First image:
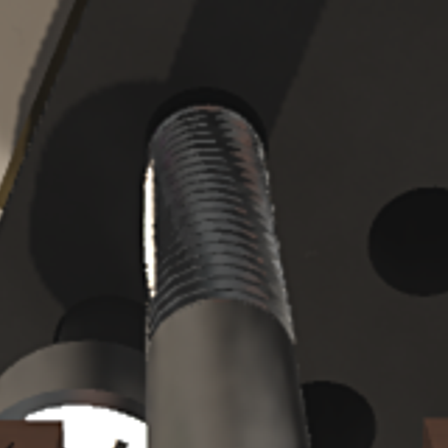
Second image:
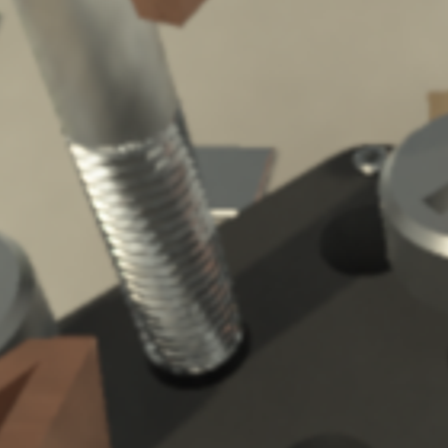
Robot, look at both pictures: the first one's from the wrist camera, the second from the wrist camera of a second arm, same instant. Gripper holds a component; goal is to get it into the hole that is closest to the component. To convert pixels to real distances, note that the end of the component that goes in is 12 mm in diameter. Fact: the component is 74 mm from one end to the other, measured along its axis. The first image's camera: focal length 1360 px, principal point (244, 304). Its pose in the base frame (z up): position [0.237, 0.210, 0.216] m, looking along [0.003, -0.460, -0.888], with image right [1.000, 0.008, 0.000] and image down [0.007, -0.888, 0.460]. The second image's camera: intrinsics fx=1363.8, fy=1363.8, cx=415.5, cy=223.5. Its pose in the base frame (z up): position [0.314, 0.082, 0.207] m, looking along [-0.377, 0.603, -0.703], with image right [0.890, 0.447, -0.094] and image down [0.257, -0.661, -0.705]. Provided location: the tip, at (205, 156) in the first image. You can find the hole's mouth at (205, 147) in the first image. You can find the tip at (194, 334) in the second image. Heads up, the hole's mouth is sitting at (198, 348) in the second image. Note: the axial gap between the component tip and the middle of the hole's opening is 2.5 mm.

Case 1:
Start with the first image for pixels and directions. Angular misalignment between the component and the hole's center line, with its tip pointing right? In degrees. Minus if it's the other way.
-4
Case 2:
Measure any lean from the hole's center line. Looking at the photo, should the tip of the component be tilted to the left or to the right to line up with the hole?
To the right.
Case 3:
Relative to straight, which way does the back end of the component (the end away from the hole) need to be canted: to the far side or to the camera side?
Camera side
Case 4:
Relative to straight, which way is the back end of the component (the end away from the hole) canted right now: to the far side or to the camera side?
Far side
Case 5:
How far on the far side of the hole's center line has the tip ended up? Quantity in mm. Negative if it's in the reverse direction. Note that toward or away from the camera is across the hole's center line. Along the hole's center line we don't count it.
0.0
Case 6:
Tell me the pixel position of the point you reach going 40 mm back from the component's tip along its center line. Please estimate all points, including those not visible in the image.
(222, 377)
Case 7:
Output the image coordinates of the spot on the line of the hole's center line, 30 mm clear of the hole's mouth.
(196, 275)
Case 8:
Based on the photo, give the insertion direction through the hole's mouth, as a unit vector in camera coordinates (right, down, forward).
[0.00, -0.46, 0.89]
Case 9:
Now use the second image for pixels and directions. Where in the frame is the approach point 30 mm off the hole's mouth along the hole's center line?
(139, 164)
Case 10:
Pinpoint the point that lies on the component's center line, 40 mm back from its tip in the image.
(113, 92)
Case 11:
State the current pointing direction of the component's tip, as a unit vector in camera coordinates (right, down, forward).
[0.07, 0.64, 0.76]
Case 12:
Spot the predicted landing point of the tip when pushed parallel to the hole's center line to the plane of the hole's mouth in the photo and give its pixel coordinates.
(198, 348)
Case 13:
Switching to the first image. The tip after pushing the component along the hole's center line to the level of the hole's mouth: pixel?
(205, 147)
